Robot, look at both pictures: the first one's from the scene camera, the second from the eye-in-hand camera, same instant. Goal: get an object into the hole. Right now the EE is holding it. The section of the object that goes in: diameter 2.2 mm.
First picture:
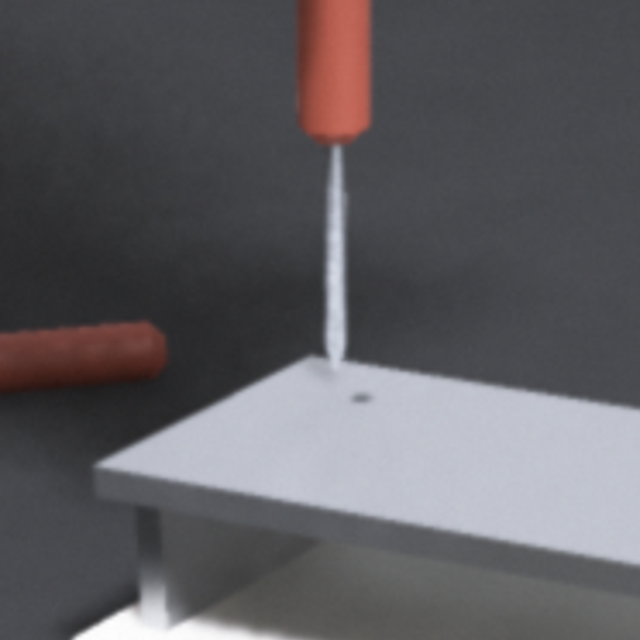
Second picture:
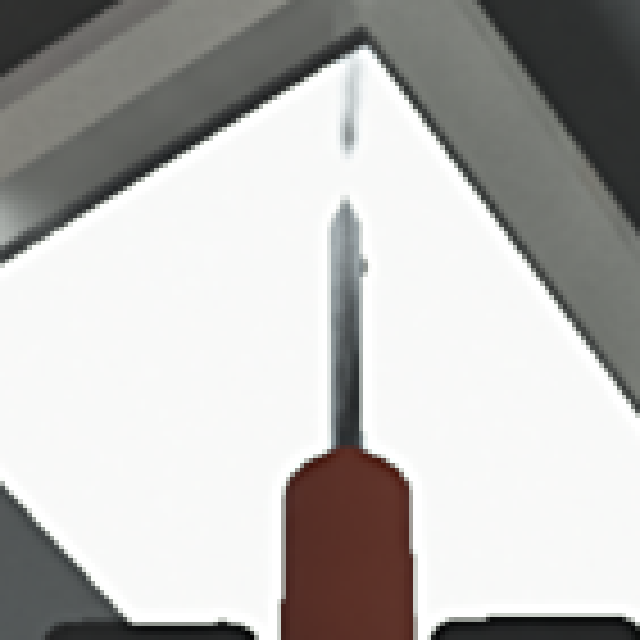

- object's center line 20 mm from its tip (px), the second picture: (346, 401)
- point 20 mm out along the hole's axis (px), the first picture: (353, 214)
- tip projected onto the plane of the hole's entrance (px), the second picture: (345, 184)
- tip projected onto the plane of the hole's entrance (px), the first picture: (336, 382)
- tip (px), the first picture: (335, 370)
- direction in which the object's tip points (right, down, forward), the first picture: [-0.06, 0.91, 0.41]
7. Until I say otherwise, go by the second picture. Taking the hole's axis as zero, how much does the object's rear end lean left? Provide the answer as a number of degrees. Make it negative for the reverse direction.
1.0
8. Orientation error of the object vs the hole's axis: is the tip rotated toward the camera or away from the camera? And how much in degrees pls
toward, 6.5 deg
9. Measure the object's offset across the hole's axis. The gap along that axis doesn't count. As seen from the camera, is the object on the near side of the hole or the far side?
near
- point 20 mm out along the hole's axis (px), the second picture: (354, 444)
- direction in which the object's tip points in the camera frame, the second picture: [0.00, -0.67, 0.74]
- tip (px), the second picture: (345, 194)
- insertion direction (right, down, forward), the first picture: [-0.01, 0.95, 0.32]
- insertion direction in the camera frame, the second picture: [-0.02, -0.58, 0.81]
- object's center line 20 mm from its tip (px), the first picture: (334, 195)
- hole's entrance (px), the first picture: (361, 398)
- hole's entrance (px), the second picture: (348, 266)
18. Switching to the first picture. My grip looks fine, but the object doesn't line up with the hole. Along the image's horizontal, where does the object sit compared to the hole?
To the left of it.
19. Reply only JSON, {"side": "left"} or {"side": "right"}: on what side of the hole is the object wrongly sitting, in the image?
{"side": "left"}
